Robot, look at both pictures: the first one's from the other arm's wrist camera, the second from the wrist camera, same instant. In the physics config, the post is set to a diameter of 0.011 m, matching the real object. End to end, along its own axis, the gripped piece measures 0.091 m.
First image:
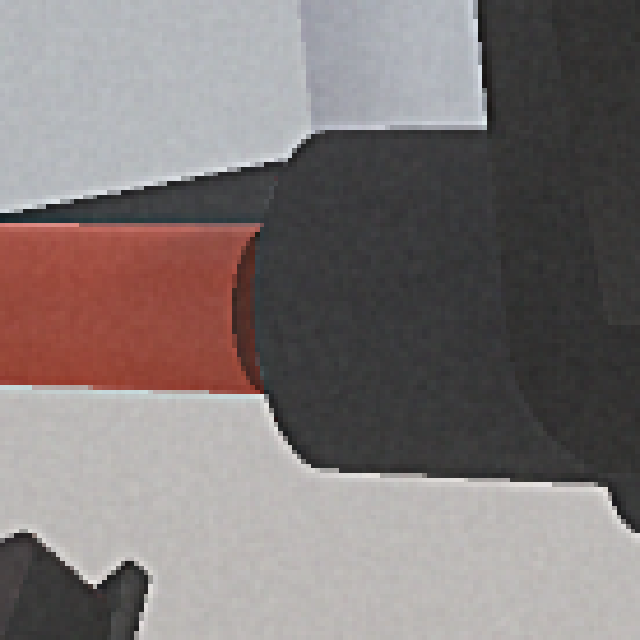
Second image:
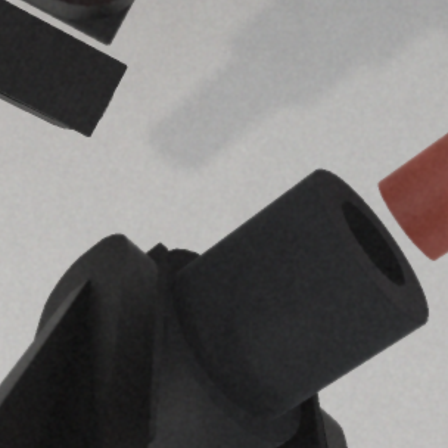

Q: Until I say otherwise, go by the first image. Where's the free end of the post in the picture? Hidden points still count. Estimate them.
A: [271, 310]
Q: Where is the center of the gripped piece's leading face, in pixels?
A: [329, 302]
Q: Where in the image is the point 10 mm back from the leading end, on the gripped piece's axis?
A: [475, 305]
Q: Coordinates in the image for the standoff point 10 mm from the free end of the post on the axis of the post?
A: [413, 313]
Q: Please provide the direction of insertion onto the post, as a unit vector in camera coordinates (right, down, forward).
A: [-0.93, -0.07, 0.37]
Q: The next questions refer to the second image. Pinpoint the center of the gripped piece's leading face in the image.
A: [373, 242]
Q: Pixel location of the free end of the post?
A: [407, 220]
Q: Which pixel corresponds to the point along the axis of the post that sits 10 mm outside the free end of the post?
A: [338, 268]
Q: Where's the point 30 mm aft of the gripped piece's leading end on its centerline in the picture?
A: [182, 374]
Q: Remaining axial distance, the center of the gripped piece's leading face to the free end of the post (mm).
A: 5 mm
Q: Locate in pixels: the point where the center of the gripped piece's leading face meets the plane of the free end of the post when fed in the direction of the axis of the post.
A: [405, 220]
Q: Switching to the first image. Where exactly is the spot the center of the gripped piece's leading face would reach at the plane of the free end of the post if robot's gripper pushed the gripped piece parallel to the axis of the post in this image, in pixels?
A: [266, 301]
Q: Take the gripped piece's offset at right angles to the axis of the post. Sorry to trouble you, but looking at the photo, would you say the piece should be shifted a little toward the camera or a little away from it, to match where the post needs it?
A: away
